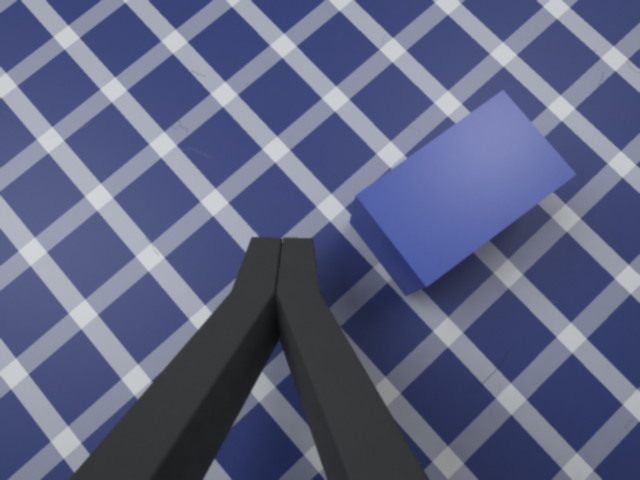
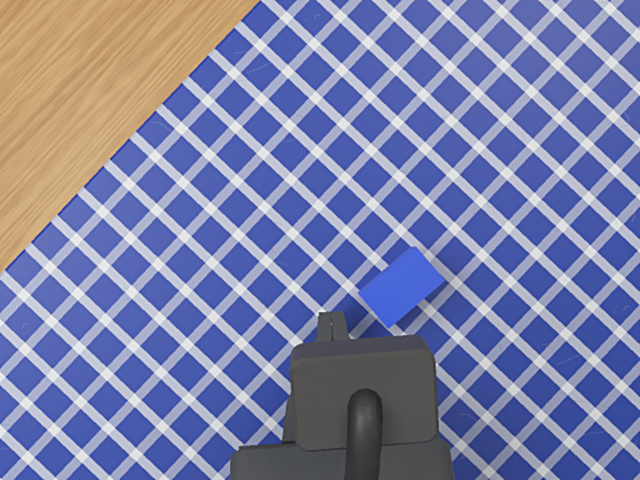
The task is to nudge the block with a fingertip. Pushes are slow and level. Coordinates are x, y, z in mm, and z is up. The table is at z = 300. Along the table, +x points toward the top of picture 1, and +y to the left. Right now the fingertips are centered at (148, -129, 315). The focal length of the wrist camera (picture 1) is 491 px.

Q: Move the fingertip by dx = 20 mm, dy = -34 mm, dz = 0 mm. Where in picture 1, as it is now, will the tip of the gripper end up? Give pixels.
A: (422, 181)

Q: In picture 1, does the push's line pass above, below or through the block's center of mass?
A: Above it

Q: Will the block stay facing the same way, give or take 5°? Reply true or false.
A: false

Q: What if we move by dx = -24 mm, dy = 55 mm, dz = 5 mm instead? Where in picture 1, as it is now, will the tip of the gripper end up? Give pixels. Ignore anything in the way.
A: (33, 366)

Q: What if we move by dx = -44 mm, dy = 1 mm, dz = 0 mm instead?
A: (278, 461)
